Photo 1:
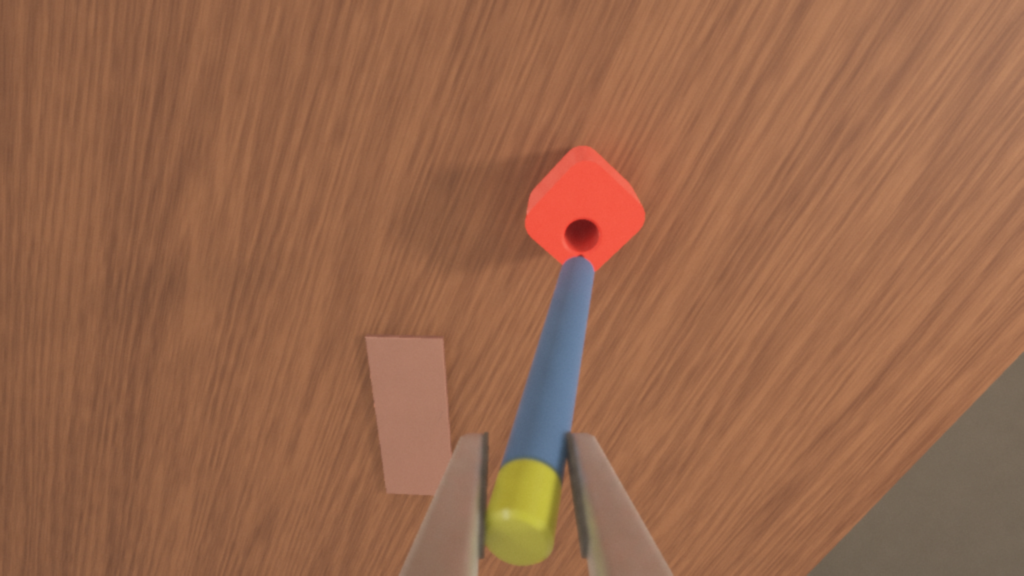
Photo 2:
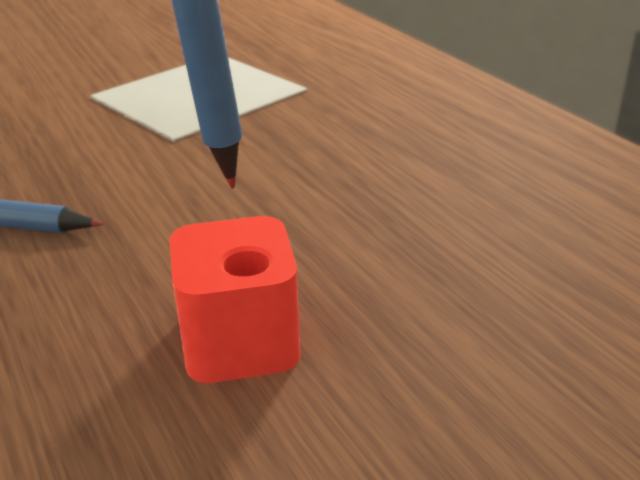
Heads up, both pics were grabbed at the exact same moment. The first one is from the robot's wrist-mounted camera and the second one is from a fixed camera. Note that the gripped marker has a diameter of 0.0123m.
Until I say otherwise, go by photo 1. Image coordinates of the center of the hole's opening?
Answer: [581, 236]
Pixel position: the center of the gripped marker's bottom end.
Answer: [581, 255]
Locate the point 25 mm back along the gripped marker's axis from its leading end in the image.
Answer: [576, 278]
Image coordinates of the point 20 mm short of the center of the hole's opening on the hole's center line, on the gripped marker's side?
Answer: [583, 251]
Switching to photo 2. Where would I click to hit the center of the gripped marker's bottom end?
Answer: [232, 187]
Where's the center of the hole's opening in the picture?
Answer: [246, 260]
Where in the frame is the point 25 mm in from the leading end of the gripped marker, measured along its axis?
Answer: [218, 119]
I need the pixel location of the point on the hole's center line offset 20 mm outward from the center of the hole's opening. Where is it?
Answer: [241, 210]
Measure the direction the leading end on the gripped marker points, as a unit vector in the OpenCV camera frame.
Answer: [0.09, 0.78, 0.62]
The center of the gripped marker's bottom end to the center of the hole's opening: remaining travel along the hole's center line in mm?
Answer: 28.6 mm
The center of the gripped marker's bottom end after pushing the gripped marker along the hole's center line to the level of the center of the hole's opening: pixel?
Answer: [239, 261]
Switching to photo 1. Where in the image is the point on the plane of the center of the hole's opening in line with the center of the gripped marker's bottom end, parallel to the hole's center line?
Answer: [578, 233]
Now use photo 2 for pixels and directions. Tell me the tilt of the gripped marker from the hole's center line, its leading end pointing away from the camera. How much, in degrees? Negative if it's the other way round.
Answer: +5
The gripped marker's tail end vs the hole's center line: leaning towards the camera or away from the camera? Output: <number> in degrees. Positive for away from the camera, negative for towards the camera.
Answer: -5
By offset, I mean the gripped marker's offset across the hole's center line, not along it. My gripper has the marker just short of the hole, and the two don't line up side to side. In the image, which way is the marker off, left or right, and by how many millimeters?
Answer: Left, 2.3 mm
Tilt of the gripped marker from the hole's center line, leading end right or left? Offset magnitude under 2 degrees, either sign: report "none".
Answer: right
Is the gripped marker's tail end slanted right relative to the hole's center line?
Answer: no
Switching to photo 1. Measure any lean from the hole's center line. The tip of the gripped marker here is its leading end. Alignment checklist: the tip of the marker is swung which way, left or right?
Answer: right
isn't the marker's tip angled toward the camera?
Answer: no
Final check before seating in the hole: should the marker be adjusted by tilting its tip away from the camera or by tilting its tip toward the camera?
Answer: It should be adjusted by tilting its tip 2° toward the camera.
